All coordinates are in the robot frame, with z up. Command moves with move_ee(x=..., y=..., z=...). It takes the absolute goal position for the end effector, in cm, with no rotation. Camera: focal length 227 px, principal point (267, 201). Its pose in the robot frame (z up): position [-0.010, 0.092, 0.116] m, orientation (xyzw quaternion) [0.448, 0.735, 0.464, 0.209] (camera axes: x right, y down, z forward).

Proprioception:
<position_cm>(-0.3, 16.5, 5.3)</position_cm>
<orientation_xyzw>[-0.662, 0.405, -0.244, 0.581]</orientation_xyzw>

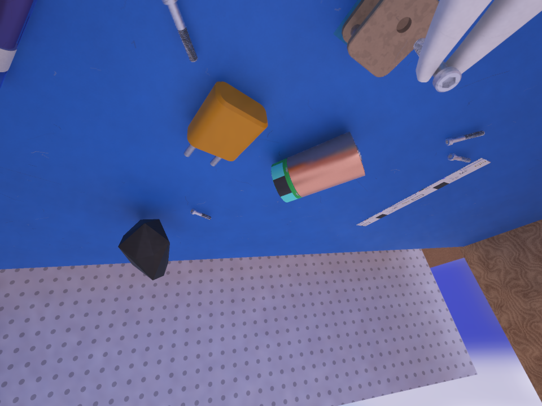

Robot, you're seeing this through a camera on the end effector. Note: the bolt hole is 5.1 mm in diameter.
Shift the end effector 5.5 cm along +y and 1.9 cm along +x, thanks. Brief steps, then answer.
Now at (-0.3, 16.5, 5.3)
Move by (1.9, 5.5, 0.0)
x: -0.3 + 1.9 = 1.6
y: 16.5 + 5.5 = 22.0
z: 5.3 + 0.0 = 5.3
=> move_ee(x=1.6, y=22.0, z=5.3)

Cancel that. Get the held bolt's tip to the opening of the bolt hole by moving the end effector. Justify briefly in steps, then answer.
Now at (-0.3, 16.5, 5.3)
Move by (0.0, 0.2, -1.6)
x: -0.3 + 0.0 = -0.3
y: 16.5 + 0.2 = 16.7
z: 5.3 - 1.6 = 3.7
=> move_ee(x=-0.3, y=16.7, z=3.7)
